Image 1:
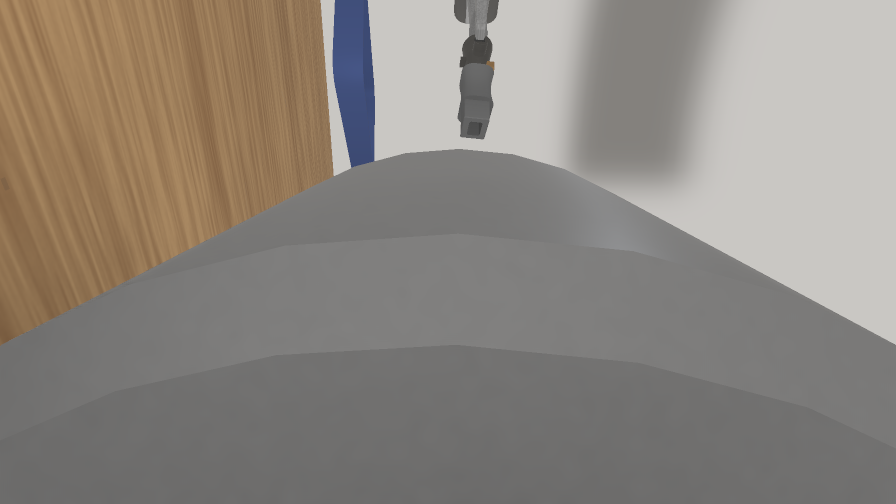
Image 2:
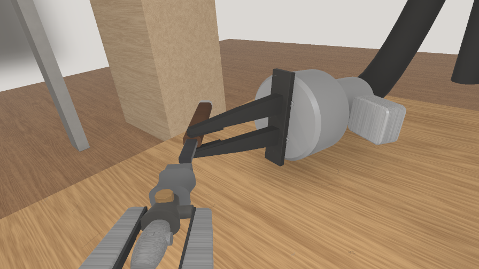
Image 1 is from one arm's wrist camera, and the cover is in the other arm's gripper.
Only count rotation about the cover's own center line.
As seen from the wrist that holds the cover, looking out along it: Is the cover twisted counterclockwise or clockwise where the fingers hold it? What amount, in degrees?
counterclockwise, 5 degrees
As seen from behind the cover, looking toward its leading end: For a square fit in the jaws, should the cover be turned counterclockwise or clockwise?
clockwise
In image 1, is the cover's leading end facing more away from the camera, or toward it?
toward
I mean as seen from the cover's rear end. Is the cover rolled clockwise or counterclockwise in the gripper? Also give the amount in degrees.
counterclockwise, 5 degrees
